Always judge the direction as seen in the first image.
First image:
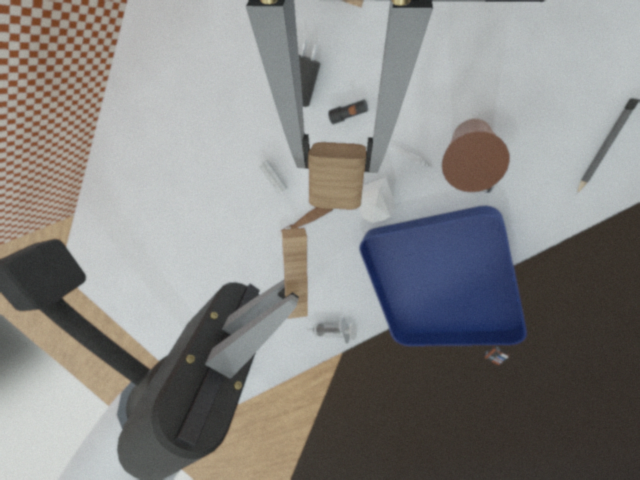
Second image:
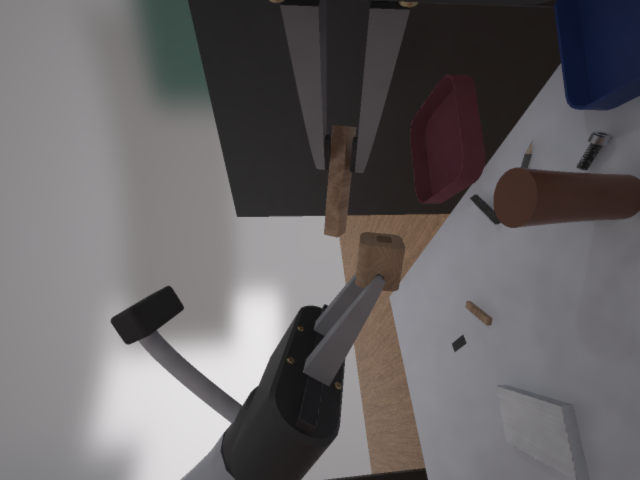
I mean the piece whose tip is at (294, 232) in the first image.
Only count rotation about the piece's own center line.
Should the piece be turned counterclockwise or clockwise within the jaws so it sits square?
Clockwise
